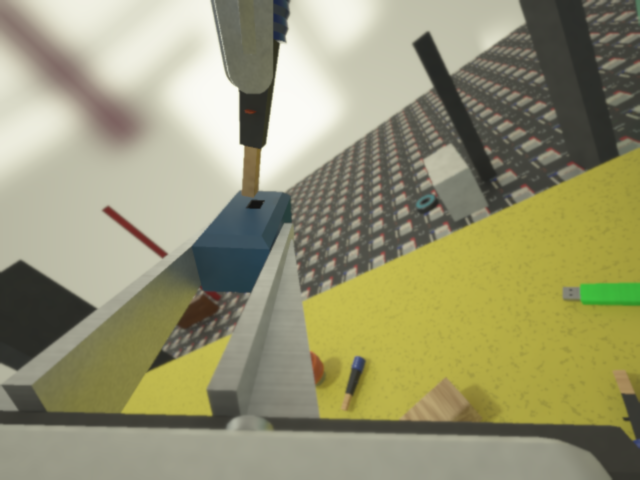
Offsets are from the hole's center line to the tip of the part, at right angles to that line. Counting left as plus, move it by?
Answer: -1.3 mm
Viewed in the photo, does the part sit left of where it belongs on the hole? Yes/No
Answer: Yes
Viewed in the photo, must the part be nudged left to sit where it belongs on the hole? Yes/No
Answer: No
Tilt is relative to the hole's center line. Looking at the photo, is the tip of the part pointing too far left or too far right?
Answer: It's pointing too far left.
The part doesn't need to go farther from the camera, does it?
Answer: No, it doesn't.
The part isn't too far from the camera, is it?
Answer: Yes, it is.
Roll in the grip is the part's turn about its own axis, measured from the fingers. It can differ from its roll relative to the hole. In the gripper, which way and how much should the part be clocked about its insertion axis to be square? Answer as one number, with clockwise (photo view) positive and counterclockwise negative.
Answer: -22°
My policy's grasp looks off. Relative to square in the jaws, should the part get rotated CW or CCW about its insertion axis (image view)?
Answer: CCW
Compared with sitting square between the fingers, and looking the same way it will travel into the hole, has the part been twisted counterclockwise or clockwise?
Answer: clockwise
